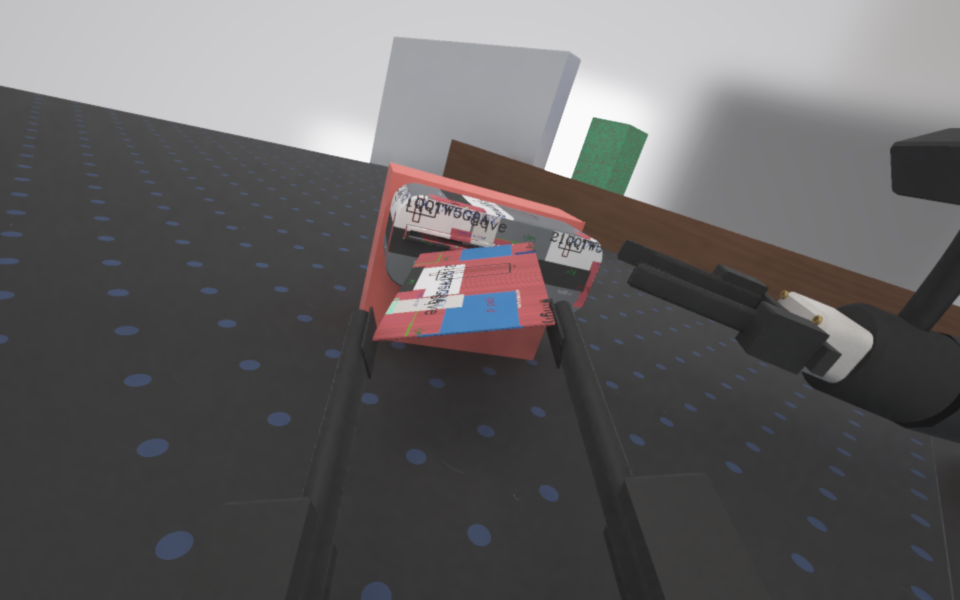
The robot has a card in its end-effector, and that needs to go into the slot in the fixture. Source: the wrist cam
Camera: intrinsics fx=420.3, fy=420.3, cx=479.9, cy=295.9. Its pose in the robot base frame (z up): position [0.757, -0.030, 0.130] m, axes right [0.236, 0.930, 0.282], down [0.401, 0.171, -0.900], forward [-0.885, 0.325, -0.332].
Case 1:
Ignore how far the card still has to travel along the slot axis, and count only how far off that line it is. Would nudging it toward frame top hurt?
Yes
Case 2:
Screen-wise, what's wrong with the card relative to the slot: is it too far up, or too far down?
It's too far up on the screen.
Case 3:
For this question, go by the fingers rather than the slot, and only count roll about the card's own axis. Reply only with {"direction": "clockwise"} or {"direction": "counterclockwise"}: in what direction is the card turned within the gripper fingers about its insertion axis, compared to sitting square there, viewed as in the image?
{"direction": "counterclockwise"}
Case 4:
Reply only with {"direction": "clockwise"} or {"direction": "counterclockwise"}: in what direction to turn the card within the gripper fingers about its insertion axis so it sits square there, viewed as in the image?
{"direction": "clockwise"}
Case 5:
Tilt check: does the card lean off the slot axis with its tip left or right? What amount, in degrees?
15.9 degrees right
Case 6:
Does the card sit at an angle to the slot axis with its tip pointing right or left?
Right
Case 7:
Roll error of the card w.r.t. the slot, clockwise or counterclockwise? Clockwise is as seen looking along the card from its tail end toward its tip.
Counterclockwise
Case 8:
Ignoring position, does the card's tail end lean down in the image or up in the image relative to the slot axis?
Up
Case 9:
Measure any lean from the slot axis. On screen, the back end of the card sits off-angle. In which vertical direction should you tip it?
Down
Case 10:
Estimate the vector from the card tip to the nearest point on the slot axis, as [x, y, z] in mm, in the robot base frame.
[0.0, -2.7, -2.4]
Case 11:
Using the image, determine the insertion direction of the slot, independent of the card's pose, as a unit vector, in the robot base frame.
[-1.00, 0.00, 0.00]
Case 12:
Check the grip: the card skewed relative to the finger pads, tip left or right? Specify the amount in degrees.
5.6 degrees right
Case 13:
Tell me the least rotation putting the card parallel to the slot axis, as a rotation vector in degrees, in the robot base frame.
[0, -3, 16]
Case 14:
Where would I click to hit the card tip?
(476, 248)
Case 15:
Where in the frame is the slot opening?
(464, 245)
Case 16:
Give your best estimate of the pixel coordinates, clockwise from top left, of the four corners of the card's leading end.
(423, 253), (529, 242), (529, 244), (423, 255)
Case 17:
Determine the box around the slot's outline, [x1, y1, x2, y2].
[409, 230, 515, 259]
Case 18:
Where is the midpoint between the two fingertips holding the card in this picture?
(462, 317)
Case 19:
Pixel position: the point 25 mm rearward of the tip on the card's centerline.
(473, 265)
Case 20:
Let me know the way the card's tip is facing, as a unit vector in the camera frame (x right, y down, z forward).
[0.04, -0.39, 0.92]
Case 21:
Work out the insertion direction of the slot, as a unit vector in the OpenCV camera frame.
[-0.24, -0.40, 0.89]
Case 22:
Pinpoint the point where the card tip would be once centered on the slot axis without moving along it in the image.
(469, 252)
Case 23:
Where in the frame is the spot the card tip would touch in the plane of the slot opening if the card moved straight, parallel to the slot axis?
(470, 242)
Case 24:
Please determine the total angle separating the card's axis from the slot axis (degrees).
16.0
